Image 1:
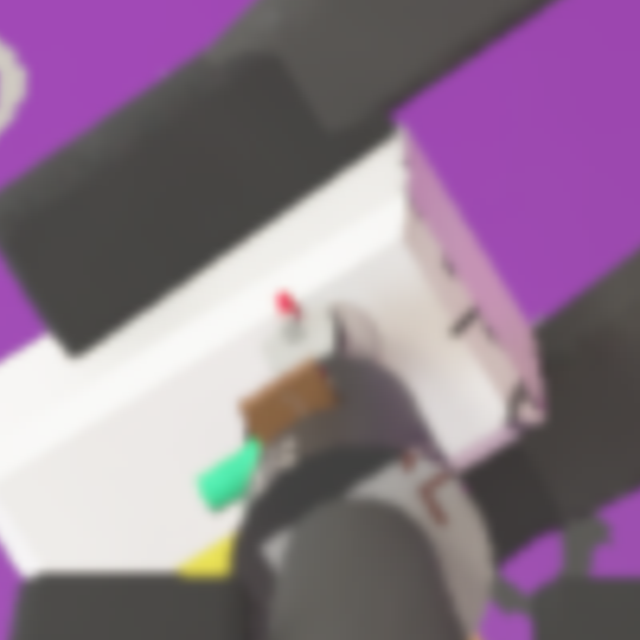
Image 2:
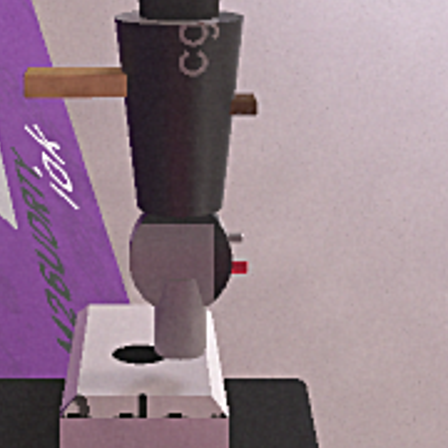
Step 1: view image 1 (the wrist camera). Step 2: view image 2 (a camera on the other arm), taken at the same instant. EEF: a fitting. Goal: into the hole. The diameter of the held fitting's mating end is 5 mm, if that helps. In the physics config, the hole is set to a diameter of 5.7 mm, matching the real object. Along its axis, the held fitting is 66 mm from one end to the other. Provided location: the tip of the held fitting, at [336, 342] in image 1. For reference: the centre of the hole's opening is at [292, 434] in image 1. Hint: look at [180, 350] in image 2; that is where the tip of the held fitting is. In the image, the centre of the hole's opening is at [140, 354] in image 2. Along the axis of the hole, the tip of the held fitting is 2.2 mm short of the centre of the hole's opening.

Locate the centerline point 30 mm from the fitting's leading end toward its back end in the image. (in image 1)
[356, 552]

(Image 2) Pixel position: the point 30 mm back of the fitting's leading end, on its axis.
[179, 44]

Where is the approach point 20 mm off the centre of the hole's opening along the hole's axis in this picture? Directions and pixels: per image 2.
[140, 157]

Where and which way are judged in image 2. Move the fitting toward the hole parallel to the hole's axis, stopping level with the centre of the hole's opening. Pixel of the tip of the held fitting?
[180, 373]

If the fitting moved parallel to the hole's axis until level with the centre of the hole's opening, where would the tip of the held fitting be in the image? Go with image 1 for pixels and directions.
[336, 329]

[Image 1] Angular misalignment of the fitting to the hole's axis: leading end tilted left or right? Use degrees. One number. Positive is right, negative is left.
-2

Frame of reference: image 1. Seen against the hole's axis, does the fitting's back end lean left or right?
right

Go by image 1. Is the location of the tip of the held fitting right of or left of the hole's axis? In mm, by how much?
right, 2.4 mm

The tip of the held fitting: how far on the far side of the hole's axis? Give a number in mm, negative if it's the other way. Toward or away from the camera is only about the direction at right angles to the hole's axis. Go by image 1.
-6.2

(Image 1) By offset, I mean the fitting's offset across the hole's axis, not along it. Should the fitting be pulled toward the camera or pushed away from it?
pushed

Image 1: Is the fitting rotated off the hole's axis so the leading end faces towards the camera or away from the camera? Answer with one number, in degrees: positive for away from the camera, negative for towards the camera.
1

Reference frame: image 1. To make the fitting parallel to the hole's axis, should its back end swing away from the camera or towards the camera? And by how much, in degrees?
away, 1°

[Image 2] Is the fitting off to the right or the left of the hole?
It's off to the right.

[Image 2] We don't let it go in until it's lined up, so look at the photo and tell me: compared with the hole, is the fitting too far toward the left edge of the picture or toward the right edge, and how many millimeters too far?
Toward the right edge, 4.0 mm
